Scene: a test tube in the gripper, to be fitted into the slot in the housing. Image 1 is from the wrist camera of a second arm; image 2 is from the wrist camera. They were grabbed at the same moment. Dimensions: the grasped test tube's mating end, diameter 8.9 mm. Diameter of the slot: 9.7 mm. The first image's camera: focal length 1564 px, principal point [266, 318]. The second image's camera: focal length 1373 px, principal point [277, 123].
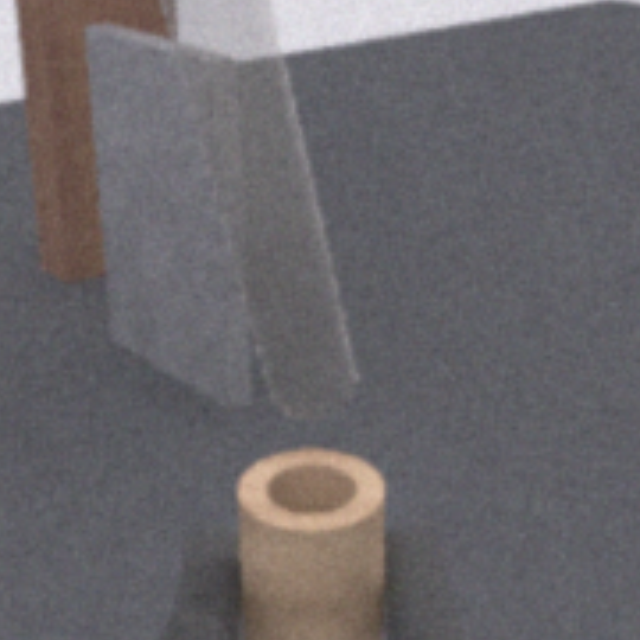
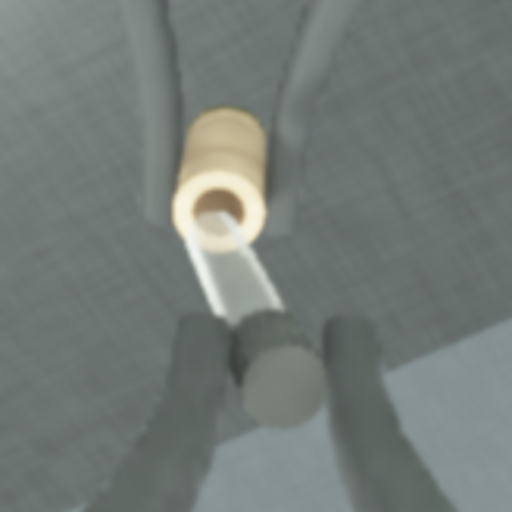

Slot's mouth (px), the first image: [311, 488]
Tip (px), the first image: [315, 392]
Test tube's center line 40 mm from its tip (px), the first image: [226, 43]
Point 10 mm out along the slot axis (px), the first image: [310, 406]
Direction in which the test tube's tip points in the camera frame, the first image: [0.21, 0.78, 0.60]
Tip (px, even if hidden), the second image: [212, 235]
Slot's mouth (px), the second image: [218, 212]
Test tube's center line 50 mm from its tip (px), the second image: [267, 349]
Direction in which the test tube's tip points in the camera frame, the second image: [-0.19, -0.22, 0.96]
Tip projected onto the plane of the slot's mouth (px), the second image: [216, 201]
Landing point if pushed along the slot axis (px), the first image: [316, 500]
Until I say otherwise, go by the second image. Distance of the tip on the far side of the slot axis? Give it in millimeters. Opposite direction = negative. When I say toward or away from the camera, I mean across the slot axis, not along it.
-2
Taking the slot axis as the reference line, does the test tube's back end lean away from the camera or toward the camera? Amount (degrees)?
Toward, 11°
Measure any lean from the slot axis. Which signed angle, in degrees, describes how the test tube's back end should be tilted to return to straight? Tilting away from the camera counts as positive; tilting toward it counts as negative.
+11°
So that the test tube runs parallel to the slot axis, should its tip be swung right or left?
Right
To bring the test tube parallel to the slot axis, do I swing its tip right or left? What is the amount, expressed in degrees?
Right, 10°
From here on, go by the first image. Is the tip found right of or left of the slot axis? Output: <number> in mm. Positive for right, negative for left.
1
